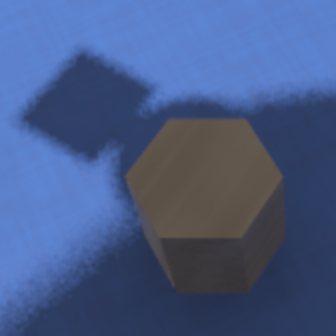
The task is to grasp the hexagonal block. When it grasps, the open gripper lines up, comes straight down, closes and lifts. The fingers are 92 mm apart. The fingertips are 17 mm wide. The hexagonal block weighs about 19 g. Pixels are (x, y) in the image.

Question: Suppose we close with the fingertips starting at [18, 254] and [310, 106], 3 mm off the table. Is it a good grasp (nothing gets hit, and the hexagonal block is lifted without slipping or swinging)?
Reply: No.
